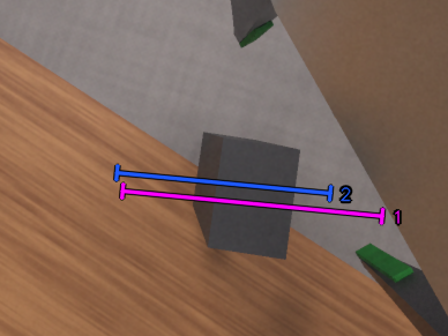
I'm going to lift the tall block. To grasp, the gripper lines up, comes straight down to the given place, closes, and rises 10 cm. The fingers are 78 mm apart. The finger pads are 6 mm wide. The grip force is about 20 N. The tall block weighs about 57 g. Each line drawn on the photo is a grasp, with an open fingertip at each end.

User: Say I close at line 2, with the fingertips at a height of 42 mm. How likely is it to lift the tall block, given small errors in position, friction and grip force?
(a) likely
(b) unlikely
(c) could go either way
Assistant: a
